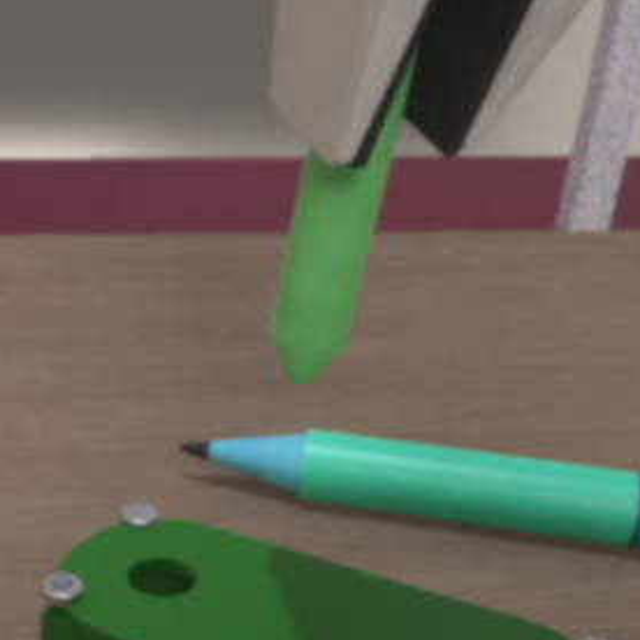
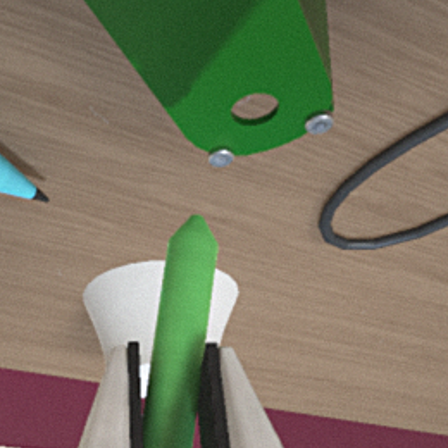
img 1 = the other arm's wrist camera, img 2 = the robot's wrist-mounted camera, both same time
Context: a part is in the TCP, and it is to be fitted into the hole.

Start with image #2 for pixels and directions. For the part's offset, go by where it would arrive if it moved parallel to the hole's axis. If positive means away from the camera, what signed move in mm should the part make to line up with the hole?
+12 mm

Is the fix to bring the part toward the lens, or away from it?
Away from the lens, 12 mm.

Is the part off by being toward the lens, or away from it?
Toward the lens, 12 mm.

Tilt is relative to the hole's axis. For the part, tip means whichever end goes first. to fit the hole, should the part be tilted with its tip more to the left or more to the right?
left

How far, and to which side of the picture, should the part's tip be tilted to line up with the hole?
8° to the left

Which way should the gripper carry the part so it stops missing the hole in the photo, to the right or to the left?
It should carry it to the right.

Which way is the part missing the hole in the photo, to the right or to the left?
It's missing it to the left.

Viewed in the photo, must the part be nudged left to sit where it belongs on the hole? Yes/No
No
